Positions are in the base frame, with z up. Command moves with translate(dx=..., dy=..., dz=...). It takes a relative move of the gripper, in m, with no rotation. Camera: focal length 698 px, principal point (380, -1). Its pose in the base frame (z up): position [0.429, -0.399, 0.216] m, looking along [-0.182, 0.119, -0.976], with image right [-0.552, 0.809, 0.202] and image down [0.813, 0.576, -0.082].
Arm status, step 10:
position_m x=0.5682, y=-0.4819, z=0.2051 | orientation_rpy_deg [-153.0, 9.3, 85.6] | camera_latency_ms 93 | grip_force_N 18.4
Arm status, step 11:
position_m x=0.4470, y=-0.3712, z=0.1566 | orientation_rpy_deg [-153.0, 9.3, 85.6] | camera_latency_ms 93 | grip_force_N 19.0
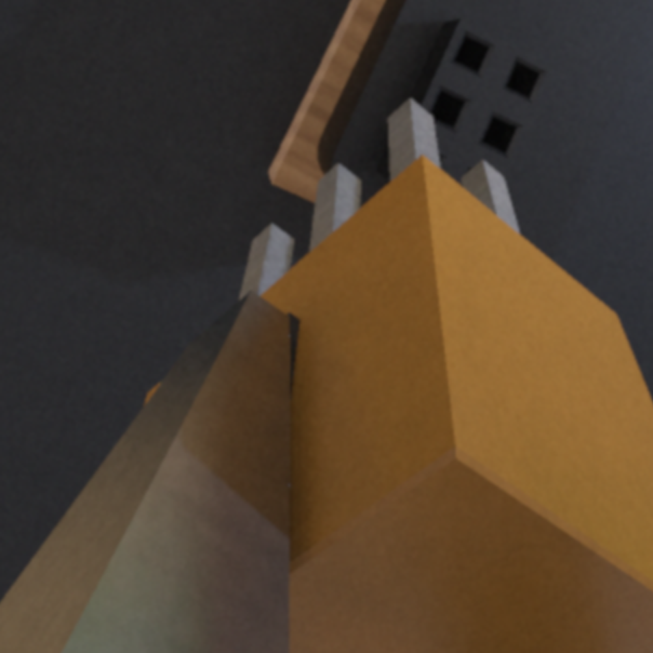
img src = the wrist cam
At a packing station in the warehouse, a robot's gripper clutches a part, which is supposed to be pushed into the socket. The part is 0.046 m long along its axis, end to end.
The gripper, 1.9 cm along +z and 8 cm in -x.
translate(dx=-0.0800, dy=0.0000, dz=0.0190)

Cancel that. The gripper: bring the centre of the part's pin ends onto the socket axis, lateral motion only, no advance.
translate(dx=-0.0213, dy=0.0211, dz=0.0000)
